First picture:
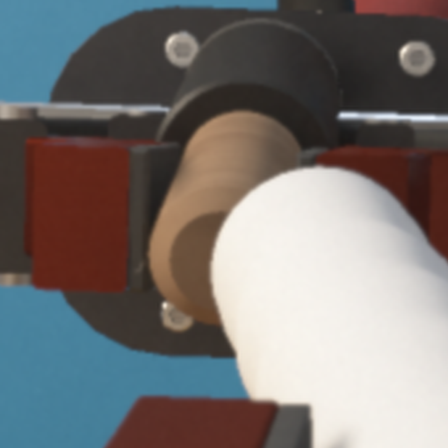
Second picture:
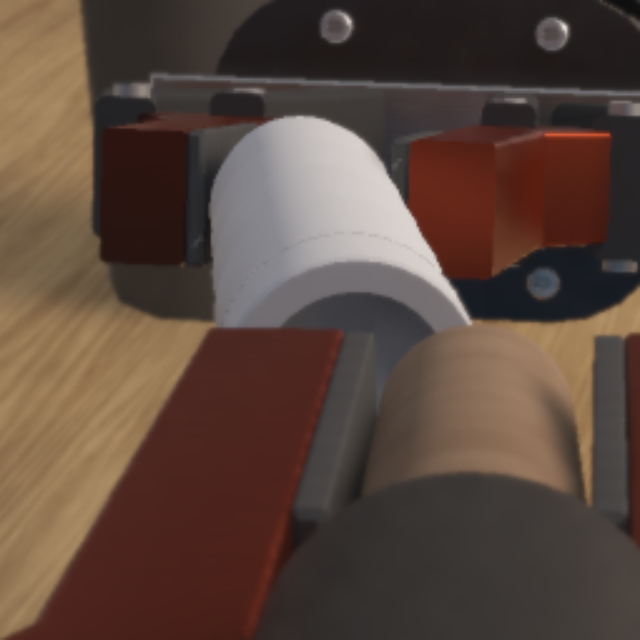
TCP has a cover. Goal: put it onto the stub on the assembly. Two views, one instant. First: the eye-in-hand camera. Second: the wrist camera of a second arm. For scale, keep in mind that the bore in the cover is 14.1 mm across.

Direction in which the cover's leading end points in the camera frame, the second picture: [0.22, 0.17, -0.96]
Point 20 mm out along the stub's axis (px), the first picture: [207, 321]

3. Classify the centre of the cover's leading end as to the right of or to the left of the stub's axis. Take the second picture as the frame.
Left

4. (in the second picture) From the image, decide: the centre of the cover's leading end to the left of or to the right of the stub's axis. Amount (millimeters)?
9.0 mm left
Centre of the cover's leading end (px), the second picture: [354, 386]
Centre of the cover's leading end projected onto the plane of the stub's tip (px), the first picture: [318, 257]
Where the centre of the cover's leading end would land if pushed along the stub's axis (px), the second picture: [349, 404]
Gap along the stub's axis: 4.3 mm
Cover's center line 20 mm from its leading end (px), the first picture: [351, 330]
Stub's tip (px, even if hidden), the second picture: [477, 411]
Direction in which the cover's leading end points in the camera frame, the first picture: [-0.29, -0.24, 0.93]

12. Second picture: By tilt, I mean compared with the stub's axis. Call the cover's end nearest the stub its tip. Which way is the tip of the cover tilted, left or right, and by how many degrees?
Right, 9 degrees

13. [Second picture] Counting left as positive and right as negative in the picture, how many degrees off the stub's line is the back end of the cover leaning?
9°
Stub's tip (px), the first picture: [221, 261]
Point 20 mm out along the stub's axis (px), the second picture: [479, 337]
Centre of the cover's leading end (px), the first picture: [317, 268]
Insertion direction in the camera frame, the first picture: [-0.14, -0.24, 0.96]

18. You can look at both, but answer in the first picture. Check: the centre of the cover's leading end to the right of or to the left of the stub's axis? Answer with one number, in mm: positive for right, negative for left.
9.0

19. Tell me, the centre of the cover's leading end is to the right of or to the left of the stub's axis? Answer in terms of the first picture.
Right
